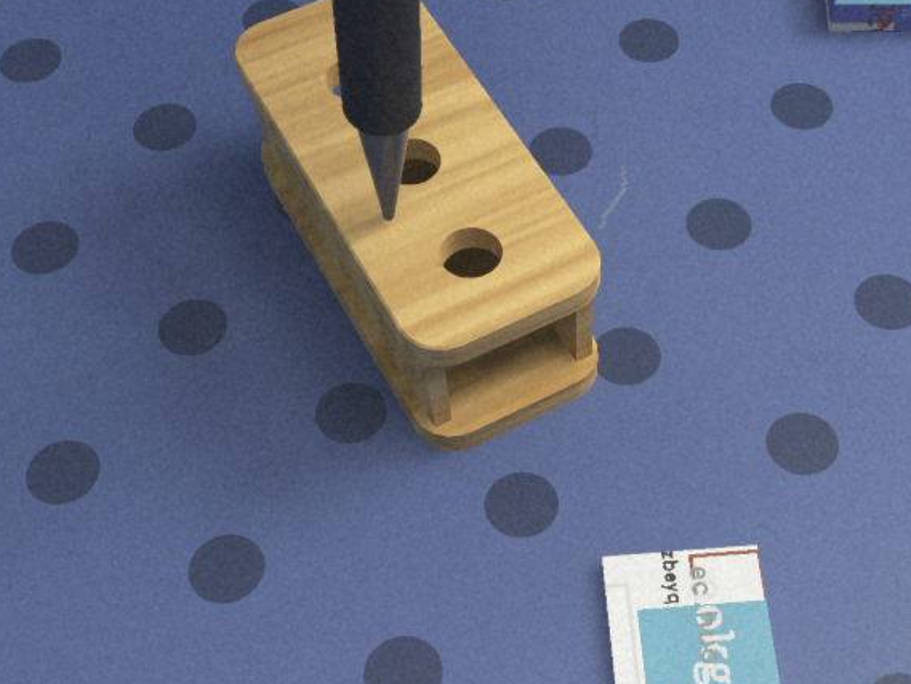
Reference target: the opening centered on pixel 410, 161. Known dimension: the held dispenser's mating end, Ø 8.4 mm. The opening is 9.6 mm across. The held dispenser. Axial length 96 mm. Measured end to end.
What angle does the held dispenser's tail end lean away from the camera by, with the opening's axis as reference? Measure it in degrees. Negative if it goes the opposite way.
-4.0
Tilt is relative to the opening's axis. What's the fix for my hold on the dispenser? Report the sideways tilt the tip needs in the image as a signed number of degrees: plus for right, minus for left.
3.7°
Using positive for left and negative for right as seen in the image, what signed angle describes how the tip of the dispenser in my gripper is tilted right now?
3.7°
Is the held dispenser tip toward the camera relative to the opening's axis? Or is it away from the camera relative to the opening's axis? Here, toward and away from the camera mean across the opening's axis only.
toward
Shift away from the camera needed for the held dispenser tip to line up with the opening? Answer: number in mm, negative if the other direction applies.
+10
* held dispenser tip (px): (388, 216)
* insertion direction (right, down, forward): [0.00, 0.51, 0.86]
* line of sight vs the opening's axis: 41.9°
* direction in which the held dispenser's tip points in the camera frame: [-0.08, 0.45, 0.89]
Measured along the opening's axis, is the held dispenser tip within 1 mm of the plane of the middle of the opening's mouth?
yes
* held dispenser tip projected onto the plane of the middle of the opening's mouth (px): (389, 217)
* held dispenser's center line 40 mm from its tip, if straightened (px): (355, 16)
